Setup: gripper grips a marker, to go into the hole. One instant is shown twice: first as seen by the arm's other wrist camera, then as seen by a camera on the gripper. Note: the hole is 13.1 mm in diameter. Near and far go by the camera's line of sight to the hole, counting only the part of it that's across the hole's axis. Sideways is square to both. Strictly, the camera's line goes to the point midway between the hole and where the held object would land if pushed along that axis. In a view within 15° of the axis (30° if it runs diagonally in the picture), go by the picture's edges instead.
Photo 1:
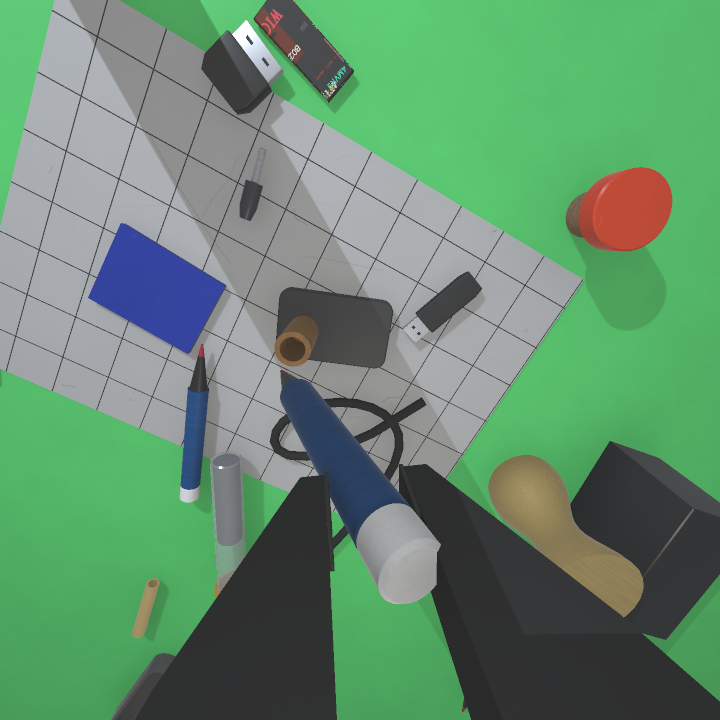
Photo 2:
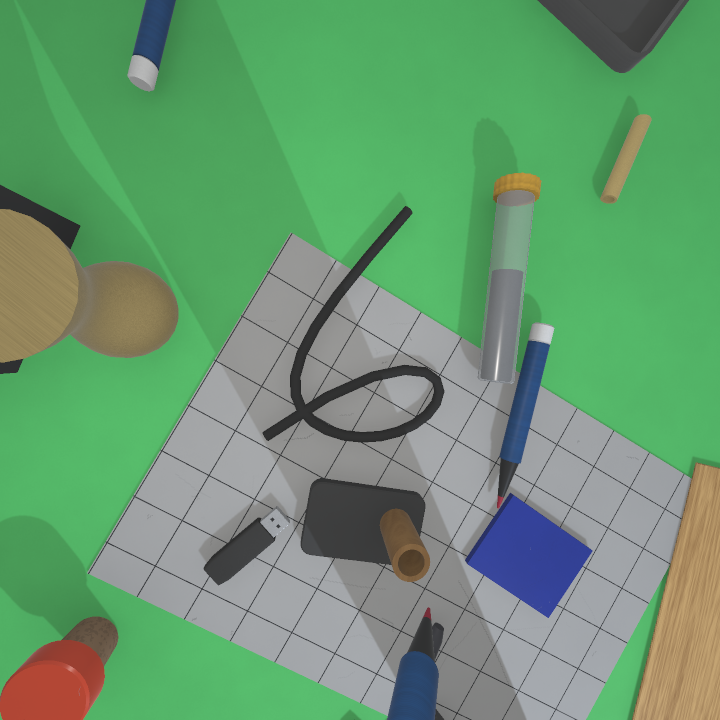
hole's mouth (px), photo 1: (292, 349)
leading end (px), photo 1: (281, 371)
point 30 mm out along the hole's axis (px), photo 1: (281, 368)
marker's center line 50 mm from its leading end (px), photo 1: (312, 417)
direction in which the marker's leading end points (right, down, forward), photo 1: [-0.38, -0.26, 0.89]
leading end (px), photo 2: (428, 608)
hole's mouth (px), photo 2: (411, 562)
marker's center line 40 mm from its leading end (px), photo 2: (414, 698)
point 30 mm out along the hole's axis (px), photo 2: (428, 604)
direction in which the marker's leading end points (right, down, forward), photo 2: [0.27, -0.03, 0.96]
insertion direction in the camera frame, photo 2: [-0.11, -0.03, 0.99]
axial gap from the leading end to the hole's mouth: 32.8 mm
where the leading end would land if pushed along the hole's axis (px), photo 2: (409, 562)
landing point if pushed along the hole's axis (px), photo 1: (294, 349)
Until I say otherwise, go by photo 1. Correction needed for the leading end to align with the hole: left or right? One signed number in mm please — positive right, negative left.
-0.7
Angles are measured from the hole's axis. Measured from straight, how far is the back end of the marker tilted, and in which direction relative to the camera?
13°, toward the camera
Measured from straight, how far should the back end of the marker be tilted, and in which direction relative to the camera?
13°, away from the camera
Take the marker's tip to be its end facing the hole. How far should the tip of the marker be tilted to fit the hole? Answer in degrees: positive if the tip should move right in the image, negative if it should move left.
+18°
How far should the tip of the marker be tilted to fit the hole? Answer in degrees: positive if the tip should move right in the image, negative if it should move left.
+18°
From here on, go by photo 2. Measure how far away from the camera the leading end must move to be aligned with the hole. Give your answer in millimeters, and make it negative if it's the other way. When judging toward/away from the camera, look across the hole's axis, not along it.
+0.5
